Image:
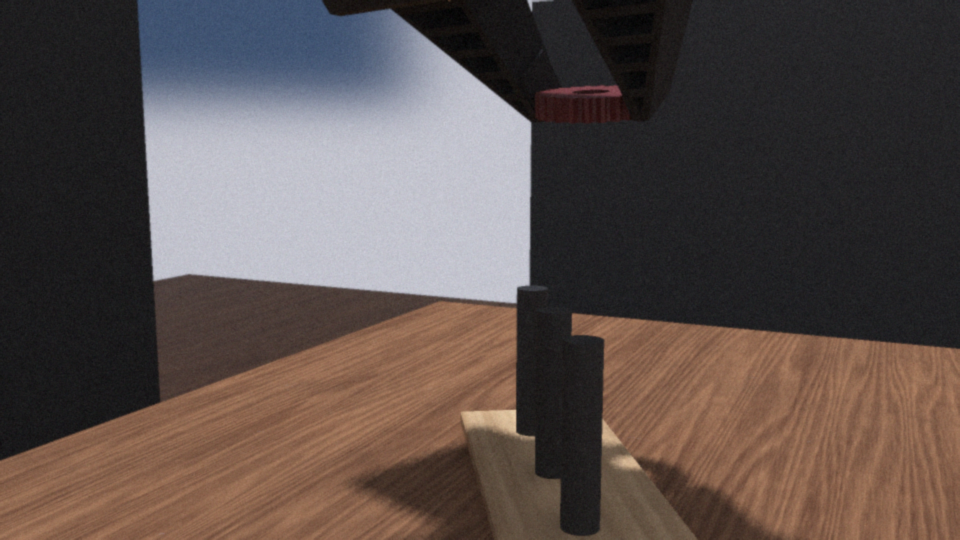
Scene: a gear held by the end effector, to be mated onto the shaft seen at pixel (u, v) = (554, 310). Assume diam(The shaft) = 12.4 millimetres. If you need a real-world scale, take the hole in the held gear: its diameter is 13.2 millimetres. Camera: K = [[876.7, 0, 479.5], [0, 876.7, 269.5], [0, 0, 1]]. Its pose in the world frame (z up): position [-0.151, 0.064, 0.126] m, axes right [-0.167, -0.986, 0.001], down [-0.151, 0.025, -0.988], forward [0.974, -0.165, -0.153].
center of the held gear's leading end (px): (591, 115)
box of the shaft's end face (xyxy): [536, 306, 572, 313]
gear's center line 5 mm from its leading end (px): (590, 101)
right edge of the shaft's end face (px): (572, 310)
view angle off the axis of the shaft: 79°
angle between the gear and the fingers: 31°
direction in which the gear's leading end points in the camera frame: [0.05, 0.95, 0.30]
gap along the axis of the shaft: 67.4 mm
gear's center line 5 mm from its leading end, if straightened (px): (591, 101)
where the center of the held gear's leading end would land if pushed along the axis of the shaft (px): (587, 304)
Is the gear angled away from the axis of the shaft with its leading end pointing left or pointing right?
right
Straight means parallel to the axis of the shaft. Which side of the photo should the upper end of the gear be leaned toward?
The right.
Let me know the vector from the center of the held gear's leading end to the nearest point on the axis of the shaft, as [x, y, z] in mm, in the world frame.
[-8.2, 14.4, 0.0]
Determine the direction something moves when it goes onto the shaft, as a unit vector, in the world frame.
[0.00, 0.00, -1.00]
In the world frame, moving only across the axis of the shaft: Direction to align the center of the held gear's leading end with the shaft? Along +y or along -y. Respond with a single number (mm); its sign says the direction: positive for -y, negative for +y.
-14.4
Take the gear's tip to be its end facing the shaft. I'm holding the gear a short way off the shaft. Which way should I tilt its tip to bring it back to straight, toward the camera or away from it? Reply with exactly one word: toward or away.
toward
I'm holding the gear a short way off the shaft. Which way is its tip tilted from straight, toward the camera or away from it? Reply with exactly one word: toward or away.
away
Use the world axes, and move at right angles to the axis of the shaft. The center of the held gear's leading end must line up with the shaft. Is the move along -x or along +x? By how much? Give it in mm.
-x, 8.2 mm
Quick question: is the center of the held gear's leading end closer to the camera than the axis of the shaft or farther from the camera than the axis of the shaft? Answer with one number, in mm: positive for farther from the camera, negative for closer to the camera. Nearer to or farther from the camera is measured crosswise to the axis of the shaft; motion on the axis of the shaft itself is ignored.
11.7
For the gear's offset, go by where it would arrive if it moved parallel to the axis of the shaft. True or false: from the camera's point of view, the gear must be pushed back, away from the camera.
False
